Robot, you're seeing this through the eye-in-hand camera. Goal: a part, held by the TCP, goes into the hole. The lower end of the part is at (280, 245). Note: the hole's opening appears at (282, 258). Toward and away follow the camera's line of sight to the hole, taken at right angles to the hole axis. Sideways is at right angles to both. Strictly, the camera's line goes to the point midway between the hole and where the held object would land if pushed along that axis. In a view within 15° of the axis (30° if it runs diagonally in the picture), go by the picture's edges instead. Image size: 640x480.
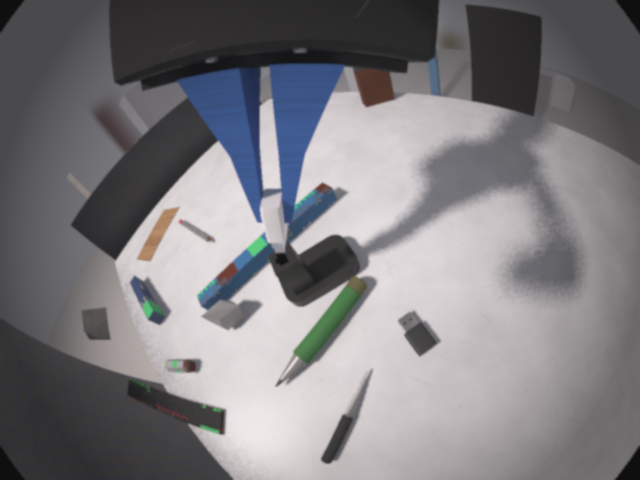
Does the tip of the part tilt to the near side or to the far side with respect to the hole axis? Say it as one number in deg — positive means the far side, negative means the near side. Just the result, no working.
14
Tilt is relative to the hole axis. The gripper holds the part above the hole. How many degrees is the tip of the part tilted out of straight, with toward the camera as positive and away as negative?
-14°
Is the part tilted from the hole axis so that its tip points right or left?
left
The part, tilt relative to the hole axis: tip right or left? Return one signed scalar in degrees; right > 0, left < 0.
-15
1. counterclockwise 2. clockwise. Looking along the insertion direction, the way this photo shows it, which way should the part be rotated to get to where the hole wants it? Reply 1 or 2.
1
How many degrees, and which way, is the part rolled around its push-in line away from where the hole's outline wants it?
26° clockwise.
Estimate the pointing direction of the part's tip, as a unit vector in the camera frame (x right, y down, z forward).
[-0.03, 0.57, 0.82]
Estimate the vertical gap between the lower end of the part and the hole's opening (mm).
13 mm
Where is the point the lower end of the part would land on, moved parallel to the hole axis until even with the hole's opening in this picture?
(288, 254)
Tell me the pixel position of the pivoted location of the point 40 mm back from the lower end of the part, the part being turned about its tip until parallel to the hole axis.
(250, 208)
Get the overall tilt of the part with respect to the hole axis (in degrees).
20°
